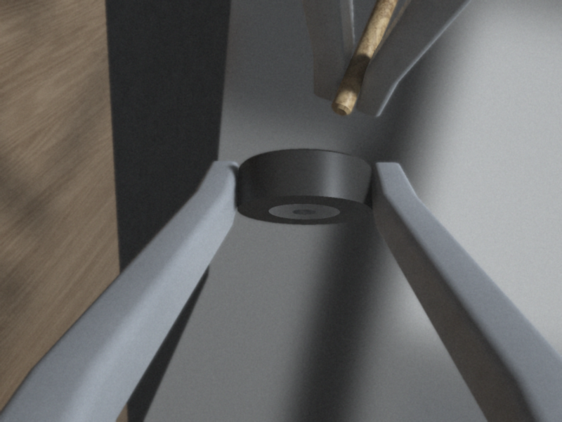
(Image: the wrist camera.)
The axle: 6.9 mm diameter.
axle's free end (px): (339, 111)
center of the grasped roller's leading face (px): (304, 169)
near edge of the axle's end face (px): (341, 108)
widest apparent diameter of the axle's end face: 15 px
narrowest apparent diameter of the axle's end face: 6 px
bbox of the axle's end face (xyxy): [333, 107, 346, 115]
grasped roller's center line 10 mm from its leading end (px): (304, 200)
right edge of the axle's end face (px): (346, 114)
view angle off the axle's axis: 65°
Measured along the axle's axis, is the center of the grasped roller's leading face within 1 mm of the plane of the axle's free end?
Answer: no
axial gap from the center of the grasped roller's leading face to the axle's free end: 24 mm
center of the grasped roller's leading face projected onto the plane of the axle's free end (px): (332, 105)
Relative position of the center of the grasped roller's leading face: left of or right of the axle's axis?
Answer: left
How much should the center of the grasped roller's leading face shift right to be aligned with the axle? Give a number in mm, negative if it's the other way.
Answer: 3
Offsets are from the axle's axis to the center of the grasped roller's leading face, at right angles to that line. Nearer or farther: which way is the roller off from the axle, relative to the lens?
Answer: Nearer
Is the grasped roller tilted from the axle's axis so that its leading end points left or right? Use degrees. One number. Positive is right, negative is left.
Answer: -22
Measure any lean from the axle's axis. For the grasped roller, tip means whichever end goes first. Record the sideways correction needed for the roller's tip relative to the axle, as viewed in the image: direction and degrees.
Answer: Right, 22°
